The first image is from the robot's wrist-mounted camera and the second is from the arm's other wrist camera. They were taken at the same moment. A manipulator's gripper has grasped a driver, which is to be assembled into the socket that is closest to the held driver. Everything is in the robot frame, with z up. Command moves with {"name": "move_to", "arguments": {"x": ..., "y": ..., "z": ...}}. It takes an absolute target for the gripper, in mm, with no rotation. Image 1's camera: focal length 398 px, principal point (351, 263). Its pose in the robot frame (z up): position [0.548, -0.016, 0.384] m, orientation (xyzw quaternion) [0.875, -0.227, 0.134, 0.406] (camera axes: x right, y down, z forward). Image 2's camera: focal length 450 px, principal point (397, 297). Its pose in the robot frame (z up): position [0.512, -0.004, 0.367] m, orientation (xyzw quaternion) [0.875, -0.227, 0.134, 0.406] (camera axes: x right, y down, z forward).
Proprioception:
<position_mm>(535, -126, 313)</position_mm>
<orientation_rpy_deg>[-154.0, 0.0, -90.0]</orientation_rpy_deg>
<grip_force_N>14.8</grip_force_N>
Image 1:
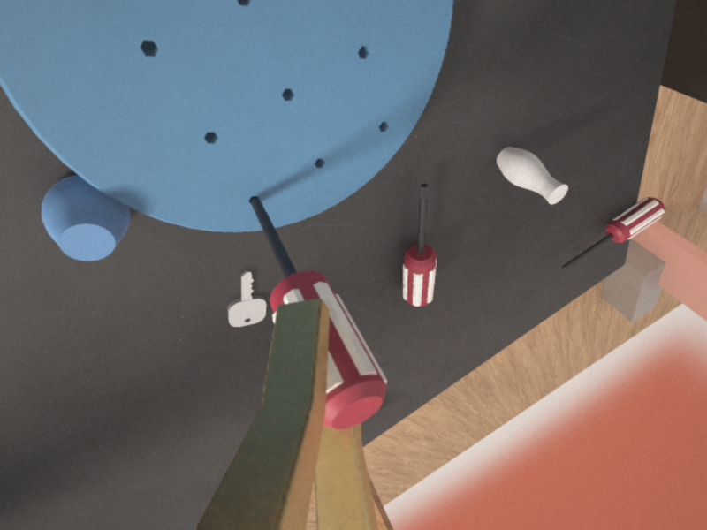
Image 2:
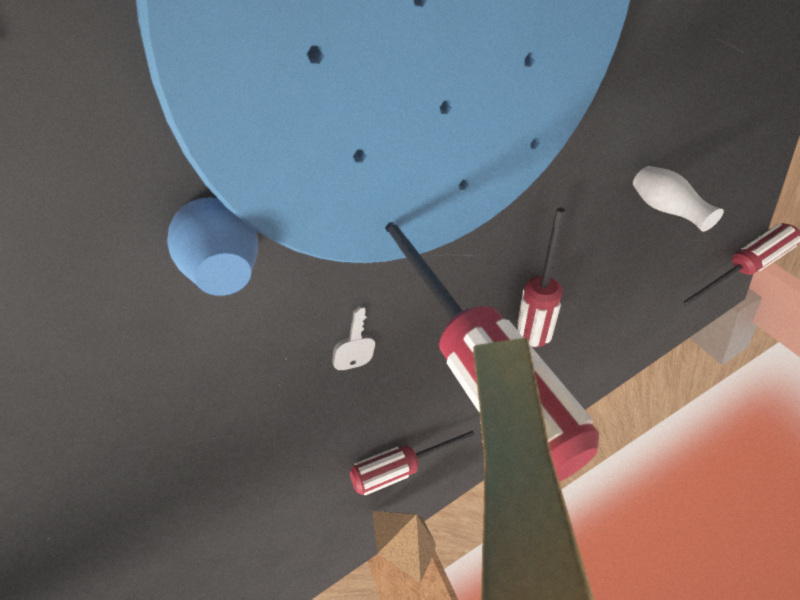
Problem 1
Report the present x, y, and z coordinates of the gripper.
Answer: (535, -126, 313)

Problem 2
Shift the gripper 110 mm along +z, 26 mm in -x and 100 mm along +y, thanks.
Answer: {"name": "move_to", "arguments": {"x": 509, "y": -26, "z": 423}}

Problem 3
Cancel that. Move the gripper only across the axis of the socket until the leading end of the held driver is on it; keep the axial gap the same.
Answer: {"name": "move_to", "arguments": {"x": 535, "y": -126, "z": 313}}
